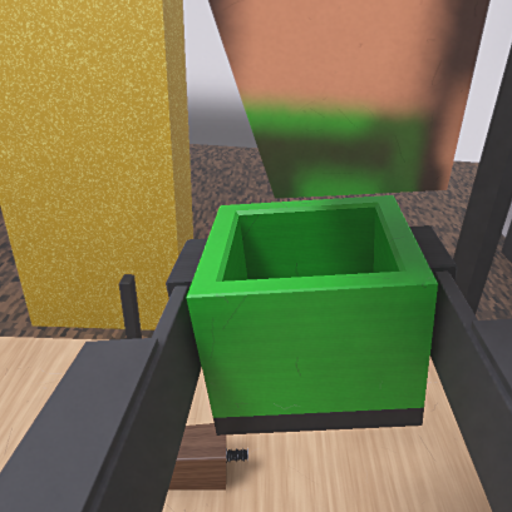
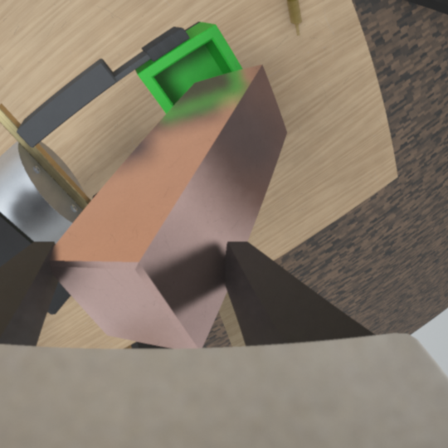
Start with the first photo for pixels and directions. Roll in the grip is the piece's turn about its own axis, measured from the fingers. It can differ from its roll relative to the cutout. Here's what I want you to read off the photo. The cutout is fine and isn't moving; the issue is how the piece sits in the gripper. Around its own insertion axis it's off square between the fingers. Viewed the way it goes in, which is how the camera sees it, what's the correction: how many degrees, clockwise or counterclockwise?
31.6 degrees clockwise

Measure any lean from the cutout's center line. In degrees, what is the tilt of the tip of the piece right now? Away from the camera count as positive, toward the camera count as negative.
+35.1°

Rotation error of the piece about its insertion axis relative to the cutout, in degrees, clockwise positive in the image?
+6.7

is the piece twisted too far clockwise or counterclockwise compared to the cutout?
clockwise

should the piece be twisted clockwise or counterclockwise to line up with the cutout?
counterclockwise

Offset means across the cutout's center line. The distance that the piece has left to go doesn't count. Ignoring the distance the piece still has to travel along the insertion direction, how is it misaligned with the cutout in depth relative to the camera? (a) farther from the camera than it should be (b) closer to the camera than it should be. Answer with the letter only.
a

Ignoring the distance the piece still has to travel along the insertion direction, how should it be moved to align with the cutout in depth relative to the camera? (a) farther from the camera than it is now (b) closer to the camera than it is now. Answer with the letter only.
b

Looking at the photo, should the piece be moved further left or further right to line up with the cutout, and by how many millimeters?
Further left, 12.8 mm

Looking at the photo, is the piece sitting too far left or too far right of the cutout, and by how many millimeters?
Too far right, 12.8 mm

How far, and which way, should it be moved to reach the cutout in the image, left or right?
12.8 mm left

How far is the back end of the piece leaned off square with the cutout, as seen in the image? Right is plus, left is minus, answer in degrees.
-3.9°

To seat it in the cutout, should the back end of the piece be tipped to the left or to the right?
right
